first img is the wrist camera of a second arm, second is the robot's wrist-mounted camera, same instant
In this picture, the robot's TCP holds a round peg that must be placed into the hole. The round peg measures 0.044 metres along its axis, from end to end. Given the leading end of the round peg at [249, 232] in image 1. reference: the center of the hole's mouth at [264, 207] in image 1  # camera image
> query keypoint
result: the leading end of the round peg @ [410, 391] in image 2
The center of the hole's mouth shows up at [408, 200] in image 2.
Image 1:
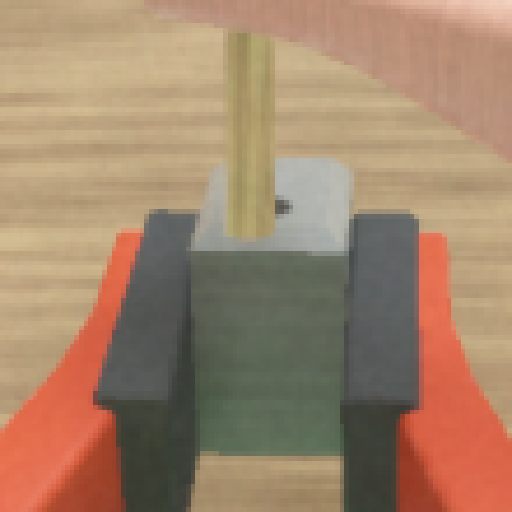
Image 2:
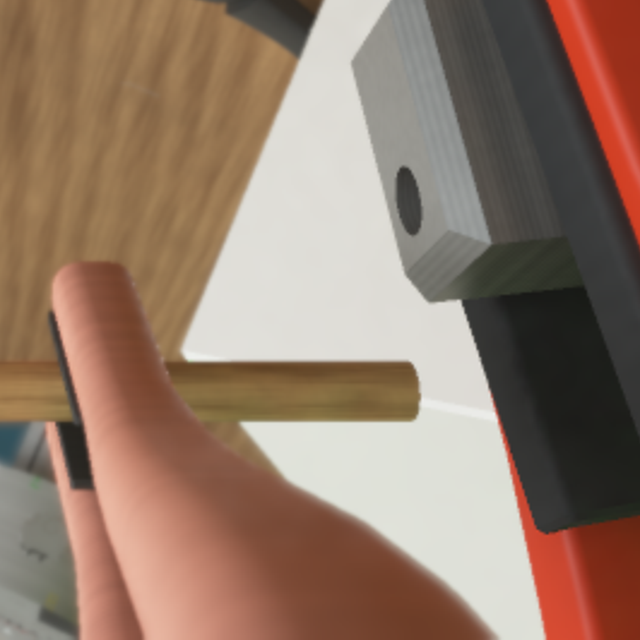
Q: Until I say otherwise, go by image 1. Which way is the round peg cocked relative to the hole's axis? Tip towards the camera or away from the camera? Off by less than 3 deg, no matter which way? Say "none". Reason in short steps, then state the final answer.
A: Tip at [249, 232]
10 mm back along its center line: [250, 118]
If it were straight, that would be at [247, 121]
The difference has a component of 4.2 px away from the camera
At about 3.89 px/mm, that's 4.2 / 3.89 = 1.1 mm
Its rear end leans asin(1.1 / 10) = 6° that way, so its tip points towards the camera
So: Towards
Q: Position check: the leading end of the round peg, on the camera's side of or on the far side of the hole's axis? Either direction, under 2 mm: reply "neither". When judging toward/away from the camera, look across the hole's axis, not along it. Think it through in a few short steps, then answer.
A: Image 1: tip at [249, 232], hole at [264, 207]
Image 2: tip at [410, 391], hole at [408, 200]
Let g be the gap along the axis, d the offset away from image 1's camera, and s the offset to the right in image 1
s ≈ -1.4 mm
In image 1 it looks -2.1 mm out along the axis: 0.93 g + 0.37 d = -2.1
In image 2 it looks 13.1 mm across the axis (down is positive): -0.93 d - 0.38 s = 13.1
Solving: g = 3.1 mm, d = -13.5 mm
So: Camera's side
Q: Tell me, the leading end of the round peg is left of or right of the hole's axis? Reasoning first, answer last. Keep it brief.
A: Tip at [249, 232], hole at [264, 207]
Gap along the axis ≈ 3.2 mm
Pushed straight in, it lands at [250, 266]
Its miss has a component of 15.6 px left
Scale that way ≈ 11.14 px/mm
Offset = 15.6 / 11.14 = 1.4 mm
So: Left
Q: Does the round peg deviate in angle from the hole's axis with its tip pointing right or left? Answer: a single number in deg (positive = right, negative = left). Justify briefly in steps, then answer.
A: Tip at [249, 232]
10 mm back along its center line: [250, 118]
If it were straight, that would be at [247, 121]
The difference has a component of 3.2 px right
At about 11.98 px/mm, that's 3.2 / 11.98 = 0.3 mm
Its rear end leans asin(0.3 / 10) = 2° that way, so its tip points left
So: -2
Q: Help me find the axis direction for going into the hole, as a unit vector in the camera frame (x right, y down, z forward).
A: [-0.01, 0.91, 0.41]
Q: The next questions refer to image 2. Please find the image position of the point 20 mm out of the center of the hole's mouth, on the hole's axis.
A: [135, 231]
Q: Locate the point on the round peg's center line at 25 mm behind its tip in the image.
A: [50, 391]
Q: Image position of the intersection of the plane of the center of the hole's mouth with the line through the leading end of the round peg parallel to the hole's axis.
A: [455, 386]
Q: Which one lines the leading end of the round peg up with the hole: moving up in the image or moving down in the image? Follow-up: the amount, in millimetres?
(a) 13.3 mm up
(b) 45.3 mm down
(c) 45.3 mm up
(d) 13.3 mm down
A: a
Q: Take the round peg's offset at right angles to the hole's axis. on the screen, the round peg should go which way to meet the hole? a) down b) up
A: b
